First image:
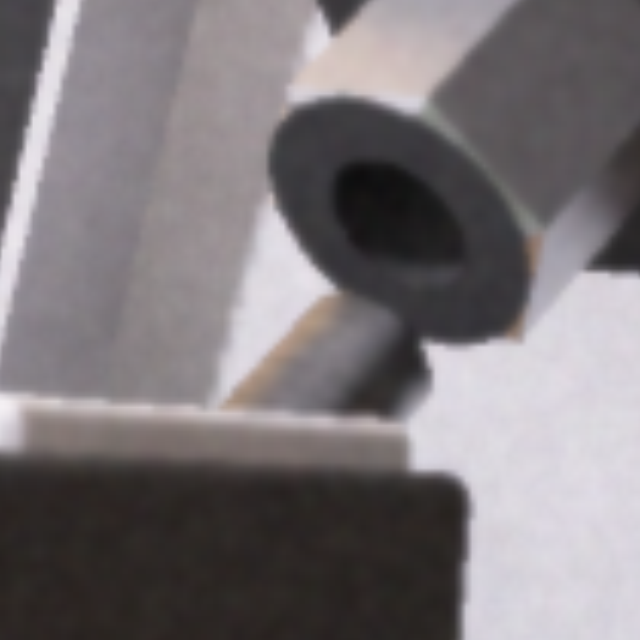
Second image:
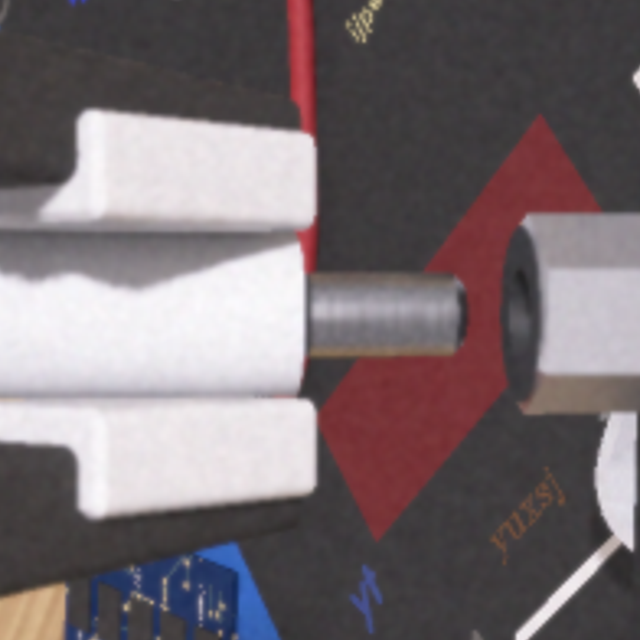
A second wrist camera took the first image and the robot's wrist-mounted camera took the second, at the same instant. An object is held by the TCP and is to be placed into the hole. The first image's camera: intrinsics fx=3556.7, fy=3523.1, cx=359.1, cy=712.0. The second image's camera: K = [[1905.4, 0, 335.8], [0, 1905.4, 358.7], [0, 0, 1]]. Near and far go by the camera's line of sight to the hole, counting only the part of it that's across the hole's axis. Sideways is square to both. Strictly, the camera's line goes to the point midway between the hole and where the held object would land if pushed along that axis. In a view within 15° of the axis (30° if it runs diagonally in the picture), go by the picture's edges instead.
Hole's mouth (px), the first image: [398, 223]
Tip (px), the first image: [381, 338]
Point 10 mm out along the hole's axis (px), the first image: [247, 390]
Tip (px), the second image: [462, 314]
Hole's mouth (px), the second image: [520, 314]
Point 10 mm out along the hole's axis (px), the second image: [365, 314]
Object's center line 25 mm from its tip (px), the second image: [75, 314]
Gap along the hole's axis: 3.2 mm
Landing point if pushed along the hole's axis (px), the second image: [510, 314]
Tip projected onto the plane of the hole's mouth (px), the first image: [427, 286]
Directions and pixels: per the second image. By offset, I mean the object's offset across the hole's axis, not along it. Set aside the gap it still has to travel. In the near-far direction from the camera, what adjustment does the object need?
Move it nearer the camera.
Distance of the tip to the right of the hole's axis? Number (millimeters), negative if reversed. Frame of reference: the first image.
2.4
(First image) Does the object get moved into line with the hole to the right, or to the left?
left
